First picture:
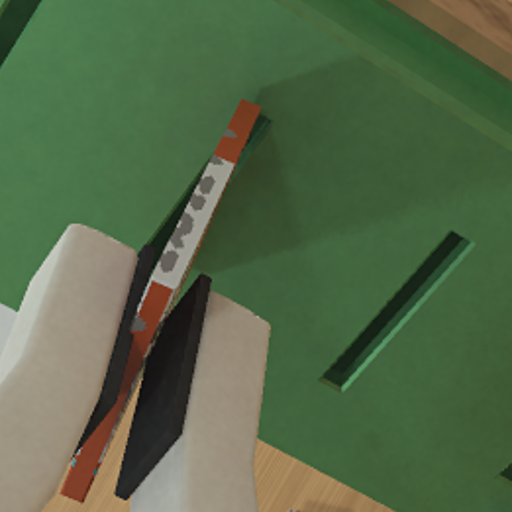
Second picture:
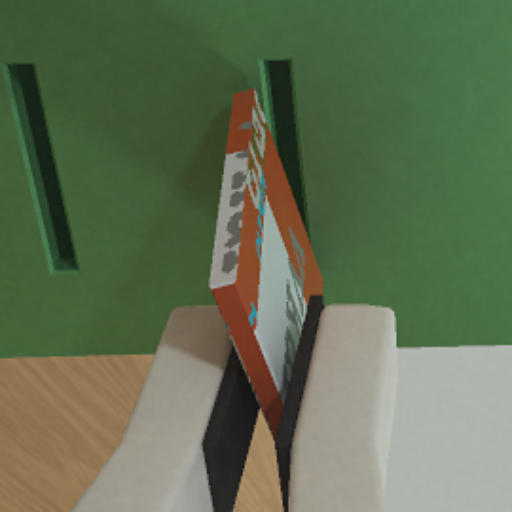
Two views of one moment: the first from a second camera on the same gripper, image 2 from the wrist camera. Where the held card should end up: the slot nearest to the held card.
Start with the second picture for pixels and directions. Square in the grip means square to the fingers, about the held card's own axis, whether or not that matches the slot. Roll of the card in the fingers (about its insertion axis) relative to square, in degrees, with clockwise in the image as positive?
-11°

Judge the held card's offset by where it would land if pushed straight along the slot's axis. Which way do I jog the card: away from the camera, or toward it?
toward

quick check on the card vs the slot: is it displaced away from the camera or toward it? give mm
away from the camera, 2.0 mm

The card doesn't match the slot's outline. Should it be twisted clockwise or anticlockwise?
clockwise

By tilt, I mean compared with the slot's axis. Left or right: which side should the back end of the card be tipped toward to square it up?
Left

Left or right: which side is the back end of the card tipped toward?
Right
